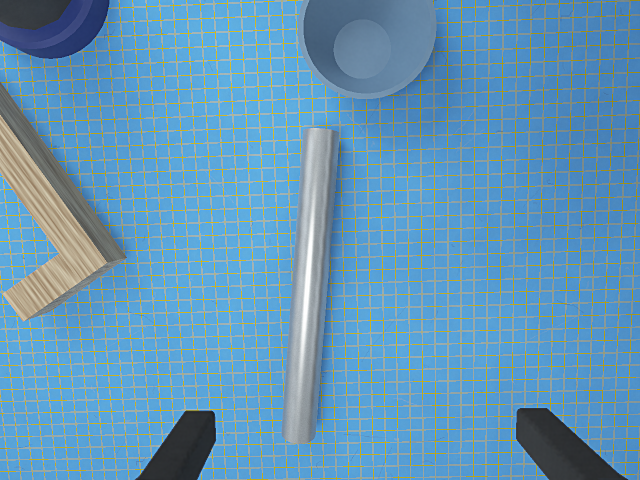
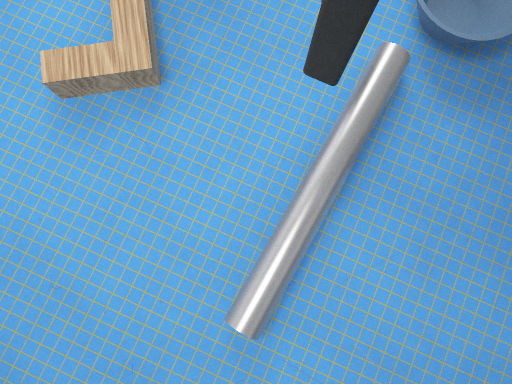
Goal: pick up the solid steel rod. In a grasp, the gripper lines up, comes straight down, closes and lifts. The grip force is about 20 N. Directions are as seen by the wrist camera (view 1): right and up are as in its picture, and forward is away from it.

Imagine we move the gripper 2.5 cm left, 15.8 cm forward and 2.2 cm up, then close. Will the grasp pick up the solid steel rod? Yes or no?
Yes

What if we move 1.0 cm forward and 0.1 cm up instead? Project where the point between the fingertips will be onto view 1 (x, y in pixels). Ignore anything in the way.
[360, 406]

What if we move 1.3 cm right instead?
[406, 425]

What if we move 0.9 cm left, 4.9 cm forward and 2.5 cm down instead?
[329, 428]
